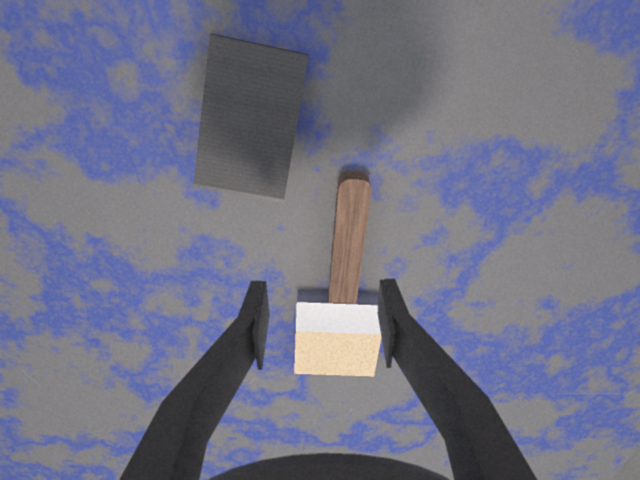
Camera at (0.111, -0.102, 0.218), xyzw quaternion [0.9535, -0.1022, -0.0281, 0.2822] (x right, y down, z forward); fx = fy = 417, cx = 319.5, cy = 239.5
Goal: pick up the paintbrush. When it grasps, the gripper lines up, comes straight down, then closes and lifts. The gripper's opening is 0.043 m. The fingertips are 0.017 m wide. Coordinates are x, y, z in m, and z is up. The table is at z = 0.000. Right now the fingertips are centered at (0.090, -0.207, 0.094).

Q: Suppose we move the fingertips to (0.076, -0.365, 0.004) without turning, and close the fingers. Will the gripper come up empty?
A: Yes

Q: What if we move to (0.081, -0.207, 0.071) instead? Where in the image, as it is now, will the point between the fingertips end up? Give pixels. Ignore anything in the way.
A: (303, 266)

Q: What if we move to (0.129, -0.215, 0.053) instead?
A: (408, 238)

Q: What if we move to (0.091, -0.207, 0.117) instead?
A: (326, 340)

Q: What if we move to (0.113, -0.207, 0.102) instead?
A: (385, 301)

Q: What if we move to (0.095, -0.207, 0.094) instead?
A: (336, 294)

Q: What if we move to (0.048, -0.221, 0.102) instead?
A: (228, 352)

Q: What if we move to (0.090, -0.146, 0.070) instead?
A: (287, 125)

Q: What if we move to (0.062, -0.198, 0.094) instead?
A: (248, 290)
